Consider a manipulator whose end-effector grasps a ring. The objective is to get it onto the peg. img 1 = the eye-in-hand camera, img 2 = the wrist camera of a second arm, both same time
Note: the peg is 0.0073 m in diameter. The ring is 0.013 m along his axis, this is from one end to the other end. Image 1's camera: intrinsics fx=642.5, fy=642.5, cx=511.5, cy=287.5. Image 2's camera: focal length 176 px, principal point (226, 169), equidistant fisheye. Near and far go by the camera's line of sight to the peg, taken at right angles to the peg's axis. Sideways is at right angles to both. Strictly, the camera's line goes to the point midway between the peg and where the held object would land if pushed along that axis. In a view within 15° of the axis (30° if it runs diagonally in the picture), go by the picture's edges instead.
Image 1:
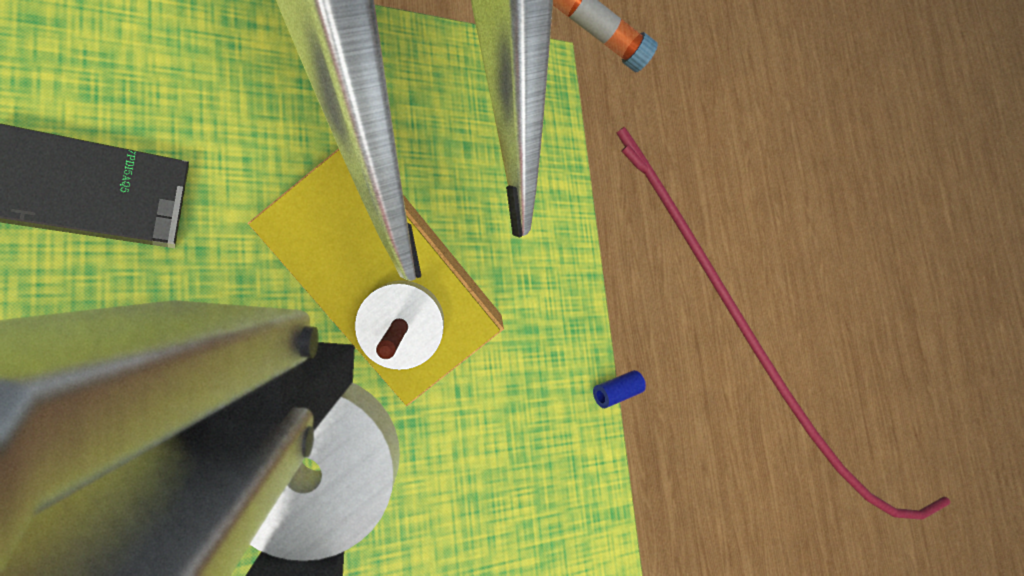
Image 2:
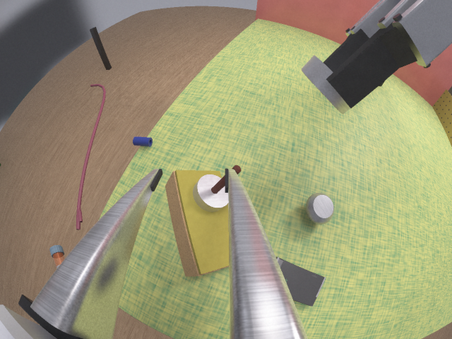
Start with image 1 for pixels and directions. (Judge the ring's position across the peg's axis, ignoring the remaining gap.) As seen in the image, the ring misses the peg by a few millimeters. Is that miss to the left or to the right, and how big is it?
To the left, 1.4 mm
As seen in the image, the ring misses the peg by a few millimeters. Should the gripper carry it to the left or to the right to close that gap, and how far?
To the right, 1.4 mm
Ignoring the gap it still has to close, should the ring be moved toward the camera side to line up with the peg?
Yes
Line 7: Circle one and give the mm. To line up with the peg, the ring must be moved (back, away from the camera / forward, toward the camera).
Forward, toward the camera, 3.9 mm
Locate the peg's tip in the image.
(385, 351)
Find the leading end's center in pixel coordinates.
(317, 454)
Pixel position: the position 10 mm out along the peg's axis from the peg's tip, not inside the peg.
(381, 357)
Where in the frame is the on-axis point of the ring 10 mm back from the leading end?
(306, 470)
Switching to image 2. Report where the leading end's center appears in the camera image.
(323, 90)
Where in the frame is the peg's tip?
(238, 167)
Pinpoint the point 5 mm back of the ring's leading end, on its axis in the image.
(328, 85)
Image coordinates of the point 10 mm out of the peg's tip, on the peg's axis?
(245, 160)
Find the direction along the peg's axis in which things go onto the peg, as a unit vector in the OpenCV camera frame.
[-0.51, 0.52, 0.68]
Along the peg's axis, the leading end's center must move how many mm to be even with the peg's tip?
89.4 mm
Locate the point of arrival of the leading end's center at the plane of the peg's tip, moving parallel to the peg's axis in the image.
(242, 167)
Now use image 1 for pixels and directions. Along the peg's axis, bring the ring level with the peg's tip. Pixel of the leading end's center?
(376, 358)
